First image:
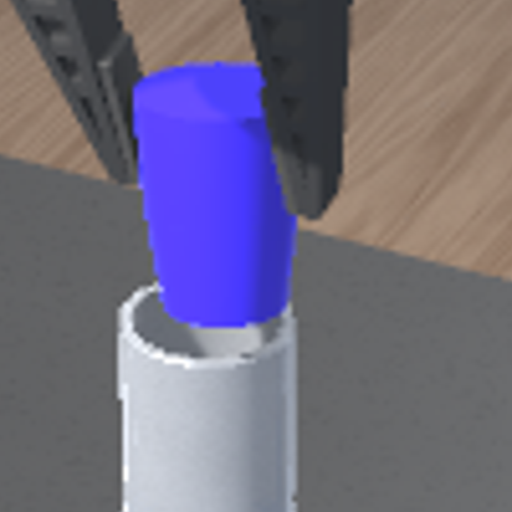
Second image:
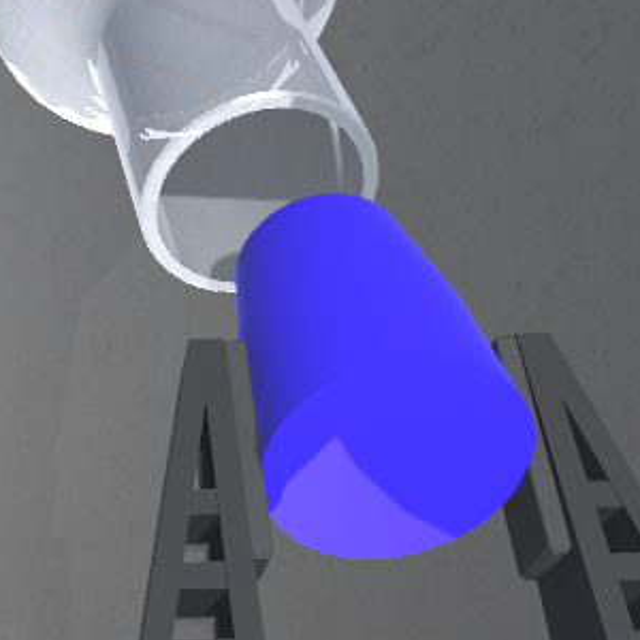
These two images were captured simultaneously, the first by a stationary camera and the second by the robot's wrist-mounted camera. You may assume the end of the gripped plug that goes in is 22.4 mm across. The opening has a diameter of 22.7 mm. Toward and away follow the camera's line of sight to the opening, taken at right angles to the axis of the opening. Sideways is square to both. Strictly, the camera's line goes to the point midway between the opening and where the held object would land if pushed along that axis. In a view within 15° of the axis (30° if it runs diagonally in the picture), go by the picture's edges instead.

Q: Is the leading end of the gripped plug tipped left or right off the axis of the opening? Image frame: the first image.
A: Right
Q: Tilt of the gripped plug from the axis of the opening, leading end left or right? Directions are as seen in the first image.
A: Right
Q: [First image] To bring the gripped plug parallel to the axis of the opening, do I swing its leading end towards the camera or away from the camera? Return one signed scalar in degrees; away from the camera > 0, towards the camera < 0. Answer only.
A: 7
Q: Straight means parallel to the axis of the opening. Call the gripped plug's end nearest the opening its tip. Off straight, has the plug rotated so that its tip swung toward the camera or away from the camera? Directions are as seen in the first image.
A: Toward the camera
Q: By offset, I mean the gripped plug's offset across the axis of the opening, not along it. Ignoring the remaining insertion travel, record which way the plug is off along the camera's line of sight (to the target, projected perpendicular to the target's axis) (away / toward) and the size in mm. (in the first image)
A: Toward, 7 mm
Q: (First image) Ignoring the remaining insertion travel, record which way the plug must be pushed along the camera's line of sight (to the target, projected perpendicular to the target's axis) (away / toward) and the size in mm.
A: Away, 7 mm
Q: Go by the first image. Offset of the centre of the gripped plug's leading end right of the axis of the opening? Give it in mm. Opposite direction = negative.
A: 3
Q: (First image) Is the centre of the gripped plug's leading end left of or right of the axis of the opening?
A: Right
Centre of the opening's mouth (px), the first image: (207,318)
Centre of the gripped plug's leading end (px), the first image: (225,302)
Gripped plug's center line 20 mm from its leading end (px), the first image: (220,169)
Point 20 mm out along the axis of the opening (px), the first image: (206,195)
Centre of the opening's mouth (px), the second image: (260,200)
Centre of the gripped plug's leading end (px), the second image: (319,267)
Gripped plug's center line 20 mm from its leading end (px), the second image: (364,384)
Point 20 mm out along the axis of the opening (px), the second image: (310,320)
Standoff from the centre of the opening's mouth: 6 mm
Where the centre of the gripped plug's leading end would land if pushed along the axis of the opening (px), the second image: (303,231)
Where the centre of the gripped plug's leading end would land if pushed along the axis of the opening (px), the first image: (225,341)
